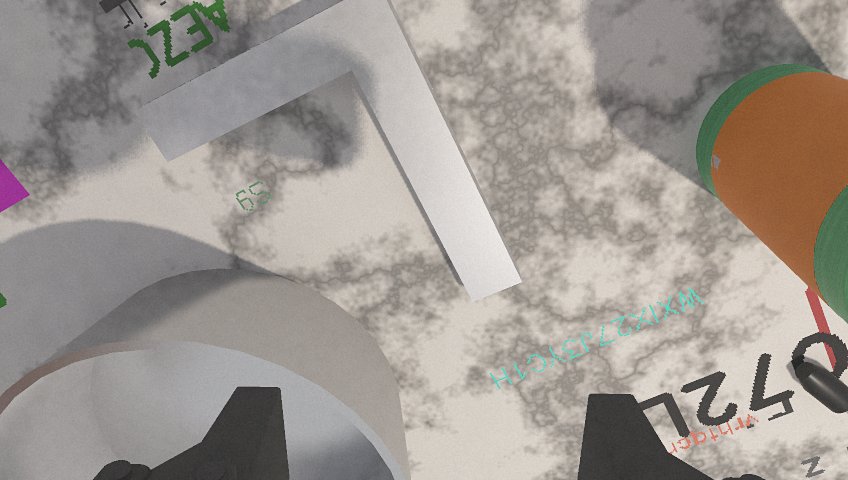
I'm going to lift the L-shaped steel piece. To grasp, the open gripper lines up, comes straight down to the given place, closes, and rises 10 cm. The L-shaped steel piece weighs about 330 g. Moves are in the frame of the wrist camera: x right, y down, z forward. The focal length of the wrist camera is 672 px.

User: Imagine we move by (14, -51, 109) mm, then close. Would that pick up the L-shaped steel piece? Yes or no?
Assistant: Yes

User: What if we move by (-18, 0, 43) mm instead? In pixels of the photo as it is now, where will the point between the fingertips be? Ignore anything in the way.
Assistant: (362, 390)

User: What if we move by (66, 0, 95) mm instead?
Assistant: (623, 355)
